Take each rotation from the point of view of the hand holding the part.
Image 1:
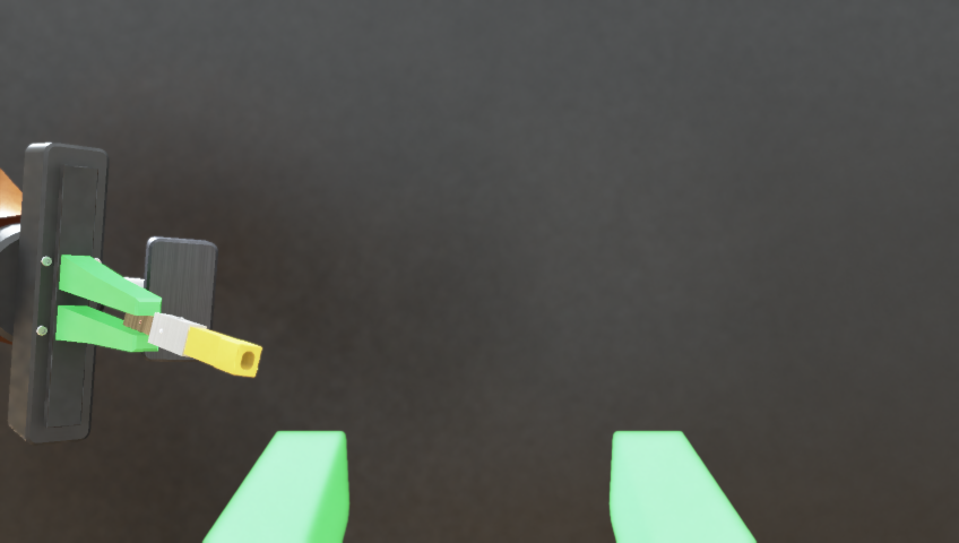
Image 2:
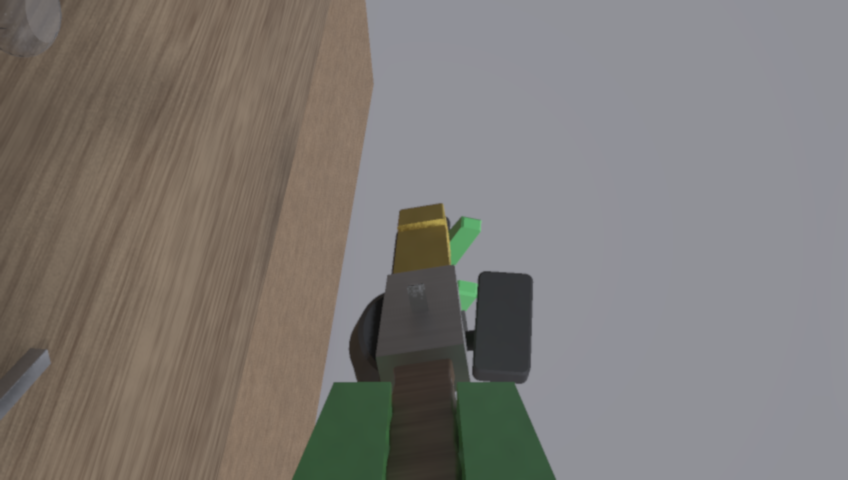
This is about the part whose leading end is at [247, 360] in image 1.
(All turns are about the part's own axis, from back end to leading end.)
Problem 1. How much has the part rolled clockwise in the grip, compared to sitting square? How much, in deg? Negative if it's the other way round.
-9
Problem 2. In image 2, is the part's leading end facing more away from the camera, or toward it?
away
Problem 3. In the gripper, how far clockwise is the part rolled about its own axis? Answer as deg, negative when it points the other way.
-9
